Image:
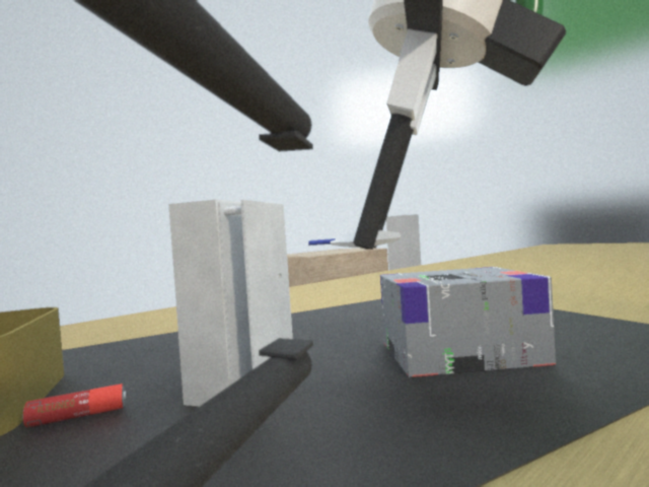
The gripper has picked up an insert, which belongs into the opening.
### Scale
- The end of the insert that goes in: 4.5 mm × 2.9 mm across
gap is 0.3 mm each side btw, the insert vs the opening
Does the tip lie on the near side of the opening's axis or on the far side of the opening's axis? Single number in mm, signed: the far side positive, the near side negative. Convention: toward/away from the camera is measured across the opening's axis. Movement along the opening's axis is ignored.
-1.9

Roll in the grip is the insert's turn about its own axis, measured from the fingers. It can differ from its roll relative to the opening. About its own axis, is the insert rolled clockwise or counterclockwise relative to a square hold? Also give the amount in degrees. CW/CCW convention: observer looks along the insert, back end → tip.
Can't tell exactly from this view: probably between 14° counterclockwise and 84° counterclockwise. A closer look or another angle would help.

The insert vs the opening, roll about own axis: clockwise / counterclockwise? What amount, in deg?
Can't tell exactly from this view: probably between 2° counterclockwise and 73° counterclockwise. I'd look again from closer, or from another side.

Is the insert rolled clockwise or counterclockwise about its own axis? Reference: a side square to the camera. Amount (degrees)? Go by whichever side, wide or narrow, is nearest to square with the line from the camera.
Unclear from this view: somewhere between 14° counterclockwise and 85° counterclockwise. A closer look or another angle would help.
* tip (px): [309, 243]
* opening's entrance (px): [280, 275]
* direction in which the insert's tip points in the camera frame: [-0.96, 0.07, 0.27]
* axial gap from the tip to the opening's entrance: 22.6 mm
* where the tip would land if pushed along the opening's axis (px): [277, 244]
